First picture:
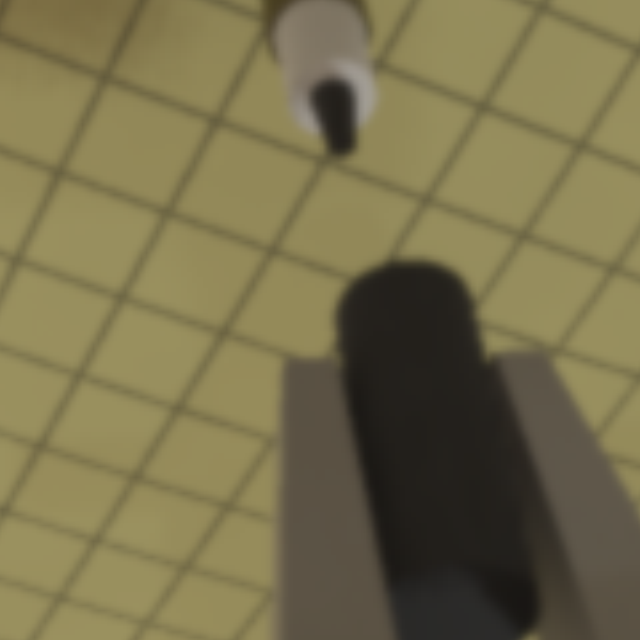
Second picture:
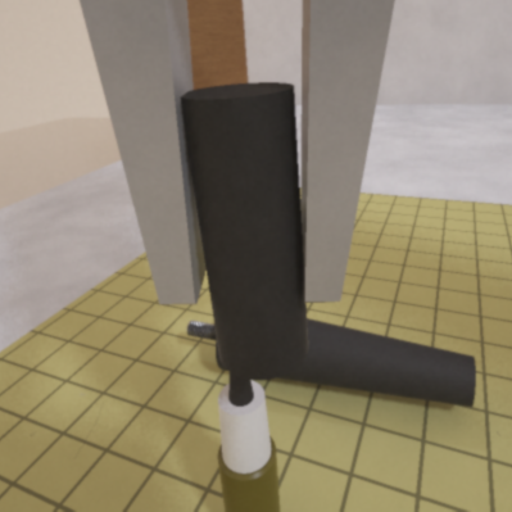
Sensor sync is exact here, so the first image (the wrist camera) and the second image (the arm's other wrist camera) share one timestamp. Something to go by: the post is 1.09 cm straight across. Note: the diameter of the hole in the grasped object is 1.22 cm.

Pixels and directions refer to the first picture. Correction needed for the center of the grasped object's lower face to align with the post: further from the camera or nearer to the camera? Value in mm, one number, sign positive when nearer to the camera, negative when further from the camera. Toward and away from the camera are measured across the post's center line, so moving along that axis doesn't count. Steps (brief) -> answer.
The first picture: leading end at (404, 312), post at (341, 145)
The second picture: leading end at (263, 347), post at (237, 357)
Let g be the gap along the axis, d the offset away from the first picture's camera, and s the offset to the right in the first picture
s ≈ 2.7 mm
In the first picture it looks 18.4 mm out along the axis: 0.52 g + 0.85 d - 0.01 s = 18.4
In the second picture it looks 0.8 mm out along the axis: 0.77 g - 0.64 d + 0.08 s = 0.8
Solving: g = 12.4 mm, d = 14.1 mm
So: +14.1
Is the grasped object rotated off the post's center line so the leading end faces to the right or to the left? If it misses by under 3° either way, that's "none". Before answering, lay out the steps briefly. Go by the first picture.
Leading end at (404, 312)
30 mm back along its center line: (438, 523)
If it were straight, that would be at (447, 517)
The difference has a component of 9.7 px to the left
At about 11.5 px/mm, that's 9.7 / 11.5 = 0.8 mm
Its tail end leans asin(0.8 / 30) = 2° that way, so its leading end points to the right
So: none
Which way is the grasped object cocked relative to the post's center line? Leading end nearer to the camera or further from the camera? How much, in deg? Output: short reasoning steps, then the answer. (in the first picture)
Leading end at (404, 312)
30 mm back along its center line: (438, 523)
If it were straight, that would be at (447, 517)
The difference has a component of 3.7 px further from the camera
At about 7.68 px/mm, that's 3.7 / 7.68 = 0.5 mm
Its tail end leans asin(0.5 / 30) = 1° that way, so its leading end points nearer to the camera
So: 1° nearer
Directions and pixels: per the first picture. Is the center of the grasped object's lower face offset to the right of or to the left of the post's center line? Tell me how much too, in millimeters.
2.7 mm right
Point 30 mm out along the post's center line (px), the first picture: (375, 318)
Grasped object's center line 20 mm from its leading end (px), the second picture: (252, 239)
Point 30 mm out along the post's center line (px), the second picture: (223, 220)
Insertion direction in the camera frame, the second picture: [0.05, 0.93, 0.35]
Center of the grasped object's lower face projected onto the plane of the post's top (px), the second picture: (268, 405)
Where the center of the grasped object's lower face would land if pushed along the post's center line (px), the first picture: (389, 245)
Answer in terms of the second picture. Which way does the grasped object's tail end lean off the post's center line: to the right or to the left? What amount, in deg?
1° left
